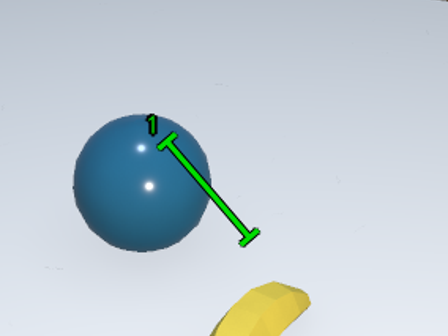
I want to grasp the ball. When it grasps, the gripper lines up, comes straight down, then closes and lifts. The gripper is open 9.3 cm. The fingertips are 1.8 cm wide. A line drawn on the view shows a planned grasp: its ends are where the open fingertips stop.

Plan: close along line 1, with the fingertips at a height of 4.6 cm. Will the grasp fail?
Yes
